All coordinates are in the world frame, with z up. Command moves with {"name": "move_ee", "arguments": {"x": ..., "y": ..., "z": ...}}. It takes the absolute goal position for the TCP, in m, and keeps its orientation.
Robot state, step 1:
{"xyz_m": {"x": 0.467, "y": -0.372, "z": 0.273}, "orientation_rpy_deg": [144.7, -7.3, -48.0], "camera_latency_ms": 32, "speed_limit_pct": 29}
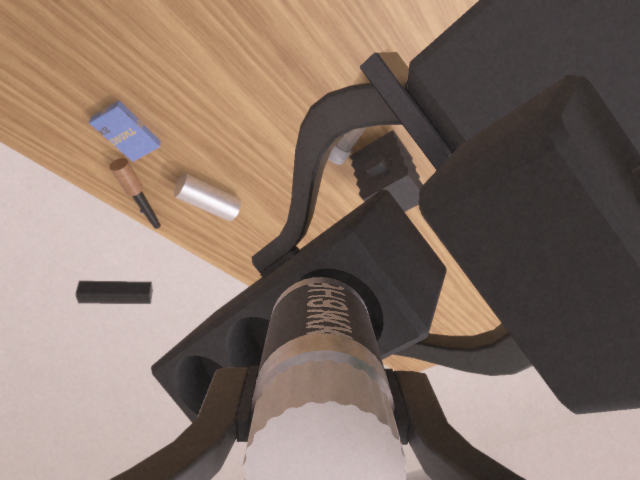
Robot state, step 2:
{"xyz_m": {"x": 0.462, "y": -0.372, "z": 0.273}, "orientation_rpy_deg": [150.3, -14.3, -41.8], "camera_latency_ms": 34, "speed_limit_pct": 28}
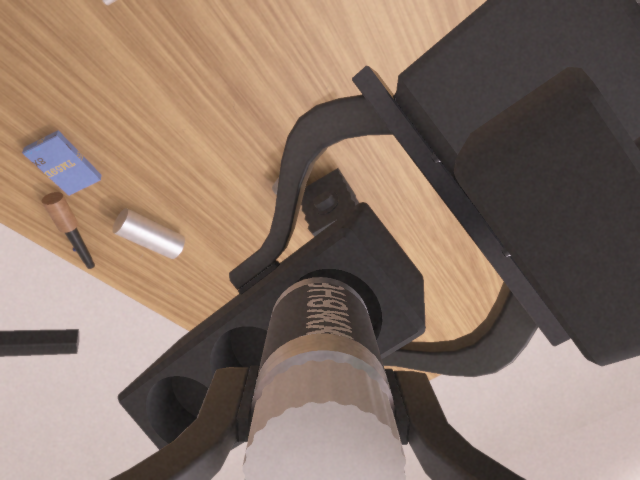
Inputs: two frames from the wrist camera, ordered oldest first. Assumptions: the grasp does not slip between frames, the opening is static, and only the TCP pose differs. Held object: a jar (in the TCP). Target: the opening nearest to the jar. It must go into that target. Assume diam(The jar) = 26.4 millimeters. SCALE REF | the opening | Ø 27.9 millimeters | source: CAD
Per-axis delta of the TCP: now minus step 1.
{"x": -0.005, "y": 0.000, "z": 0.000}

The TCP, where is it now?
{"x": 0.462, "y": -0.372, "z": 0.273}
